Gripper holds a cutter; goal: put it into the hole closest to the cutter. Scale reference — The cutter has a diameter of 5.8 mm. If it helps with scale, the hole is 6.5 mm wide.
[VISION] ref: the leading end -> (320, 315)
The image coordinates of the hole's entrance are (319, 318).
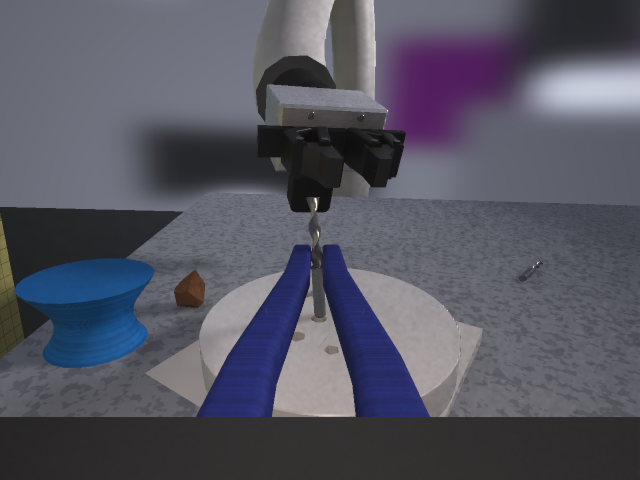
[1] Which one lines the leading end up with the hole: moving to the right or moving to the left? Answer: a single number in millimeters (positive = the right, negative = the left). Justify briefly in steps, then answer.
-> Leading end at (320, 315), hole at (319, 318)
Gap along the axis ≈ 0.3 mm
Pushed straight in, it lands at (320, 315)
Its miss has a component of 1.2 px to the right
Scale that way ≈ 2.01 px/mm
Offset = 1.2 / 2.01 = 0.6 mm
Final answer: -0.6
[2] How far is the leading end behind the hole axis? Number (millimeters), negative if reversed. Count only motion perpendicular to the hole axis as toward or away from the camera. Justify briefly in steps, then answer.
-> Leading end at (320, 315), hole at (319, 318)
Gap along the axis ≈ 0.3 mm
Pushed straight in, it lands at (320, 315)
Its miss has a component of 2.4 px away from the viewer
Scale that way ≈ 1.07 px/mm
Offset = 2.4 / 1.07 = 2.2 mm
Final answer: 2.2
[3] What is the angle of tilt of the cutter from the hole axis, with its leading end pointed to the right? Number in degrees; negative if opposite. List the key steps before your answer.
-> Leading end at (320, 315)
50 mm back along its center line: (314, 220)
If it were straight, that would be at (320, 219)
The difference has a component of 6.0 px to the left
At about 2.2 px/mm, that's 6.0 / 2.2 = 2.7 mm
Its back end leans asin(2.7 / 50) = 3° that way, so its leading end points to the right
Final answer: 3
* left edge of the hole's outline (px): (312, 318)
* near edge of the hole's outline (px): (319, 321)
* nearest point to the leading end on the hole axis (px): (319, 317)
